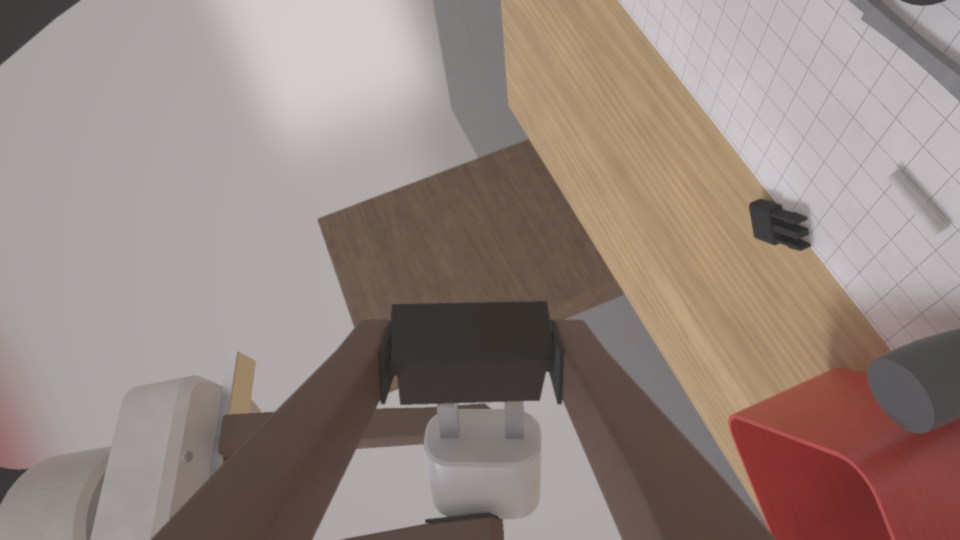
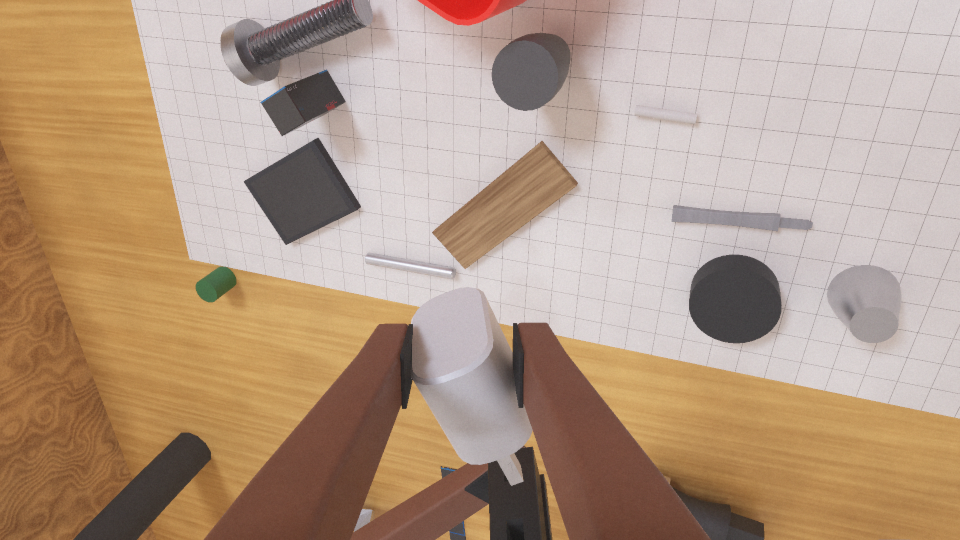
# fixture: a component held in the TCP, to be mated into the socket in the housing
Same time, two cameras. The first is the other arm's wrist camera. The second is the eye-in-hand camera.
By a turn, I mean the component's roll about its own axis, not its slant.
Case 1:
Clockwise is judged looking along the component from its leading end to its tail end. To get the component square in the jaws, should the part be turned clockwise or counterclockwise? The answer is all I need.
Counterclockwise
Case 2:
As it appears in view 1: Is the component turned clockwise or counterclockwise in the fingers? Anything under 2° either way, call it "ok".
Clockwise
